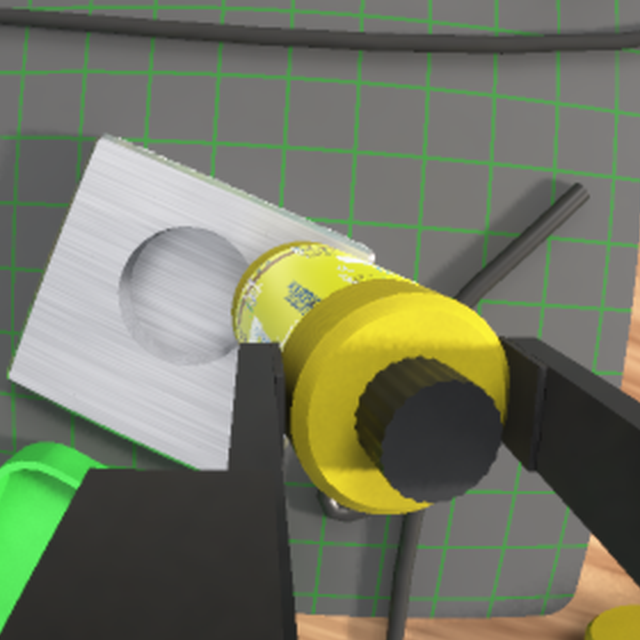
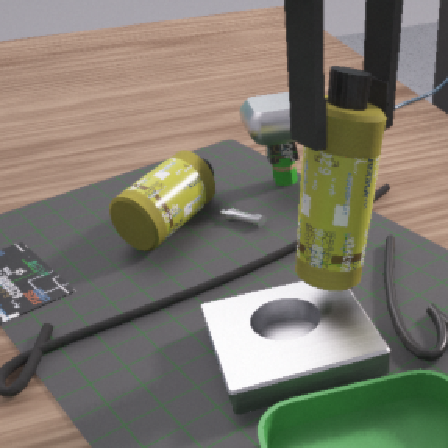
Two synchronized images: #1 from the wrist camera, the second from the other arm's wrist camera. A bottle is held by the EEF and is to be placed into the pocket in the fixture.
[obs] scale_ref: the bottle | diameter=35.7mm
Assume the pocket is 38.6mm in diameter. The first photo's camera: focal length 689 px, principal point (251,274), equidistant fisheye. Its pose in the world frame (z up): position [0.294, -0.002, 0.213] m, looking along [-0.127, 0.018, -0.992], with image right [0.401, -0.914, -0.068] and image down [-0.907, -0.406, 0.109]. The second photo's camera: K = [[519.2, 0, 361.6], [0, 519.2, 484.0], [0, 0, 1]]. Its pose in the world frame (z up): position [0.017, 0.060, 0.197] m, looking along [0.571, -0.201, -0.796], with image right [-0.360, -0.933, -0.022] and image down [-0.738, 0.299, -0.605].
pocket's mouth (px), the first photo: (186,297)
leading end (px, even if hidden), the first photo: (300,310)
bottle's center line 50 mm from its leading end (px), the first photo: (357,363)
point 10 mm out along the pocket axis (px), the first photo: (180,302)
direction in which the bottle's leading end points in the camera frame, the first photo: [-0.14, -0.15, 0.98]
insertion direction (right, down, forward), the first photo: [0.07, -0.11, 0.99]
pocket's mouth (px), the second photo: (285,318)
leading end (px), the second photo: (327,277)
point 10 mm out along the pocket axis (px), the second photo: (282,302)
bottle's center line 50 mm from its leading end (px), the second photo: (339,175)
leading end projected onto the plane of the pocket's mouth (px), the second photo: (329,295)
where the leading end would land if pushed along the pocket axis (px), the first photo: (299,303)

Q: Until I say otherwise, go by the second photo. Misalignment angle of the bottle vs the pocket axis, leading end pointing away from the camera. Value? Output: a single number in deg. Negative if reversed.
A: -6

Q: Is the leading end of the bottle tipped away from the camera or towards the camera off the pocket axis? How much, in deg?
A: towards, 6°

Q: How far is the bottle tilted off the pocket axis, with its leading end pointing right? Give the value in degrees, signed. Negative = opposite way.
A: -11

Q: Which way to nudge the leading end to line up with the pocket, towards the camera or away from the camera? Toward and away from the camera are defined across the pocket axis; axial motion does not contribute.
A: towards

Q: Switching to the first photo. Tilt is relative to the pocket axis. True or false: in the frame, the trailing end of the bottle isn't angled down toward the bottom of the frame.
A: False

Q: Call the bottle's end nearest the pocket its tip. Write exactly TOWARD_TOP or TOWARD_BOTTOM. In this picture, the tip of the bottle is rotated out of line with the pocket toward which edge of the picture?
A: TOWARD_TOP
